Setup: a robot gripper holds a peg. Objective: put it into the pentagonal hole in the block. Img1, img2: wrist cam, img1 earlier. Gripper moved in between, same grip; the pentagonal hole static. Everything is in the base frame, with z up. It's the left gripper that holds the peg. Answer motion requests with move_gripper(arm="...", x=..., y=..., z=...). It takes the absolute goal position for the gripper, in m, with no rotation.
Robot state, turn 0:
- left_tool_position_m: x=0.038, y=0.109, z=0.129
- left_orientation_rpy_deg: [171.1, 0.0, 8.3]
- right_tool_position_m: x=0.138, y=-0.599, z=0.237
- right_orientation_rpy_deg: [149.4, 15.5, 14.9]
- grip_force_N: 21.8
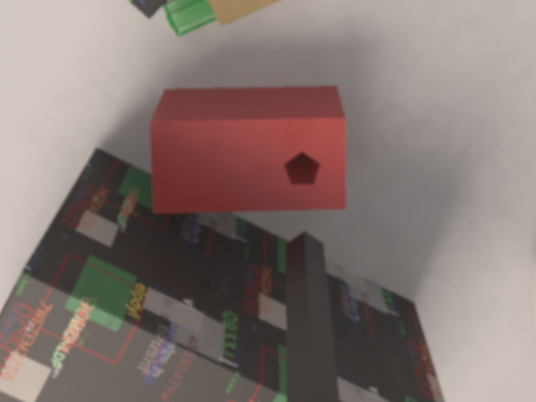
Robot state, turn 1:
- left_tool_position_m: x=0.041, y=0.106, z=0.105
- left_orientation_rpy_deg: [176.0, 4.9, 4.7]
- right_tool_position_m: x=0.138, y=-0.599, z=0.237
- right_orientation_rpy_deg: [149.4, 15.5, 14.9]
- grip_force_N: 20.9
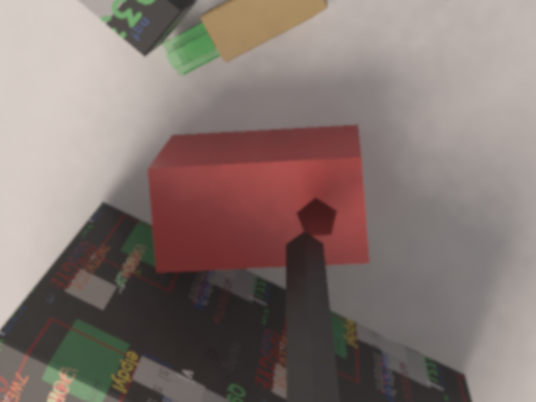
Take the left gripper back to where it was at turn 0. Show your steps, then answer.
Now at x=0.041, y=0.106, z=0.105
Move by x=-0.003, y=0.003, z=0.024
x: 0.041 - 0.003 = 0.038
y: 0.106 + 0.003 = 0.109
z: 0.105 + 0.024 = 0.129
Answer: move_gripper(arm="left", x=0.038, y=0.109, z=0.129)
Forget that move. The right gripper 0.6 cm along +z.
move_gripper(arm="right", x=0.138, y=-0.599, z=0.243)
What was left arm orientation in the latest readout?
[176.0, 4.9, 4.7]
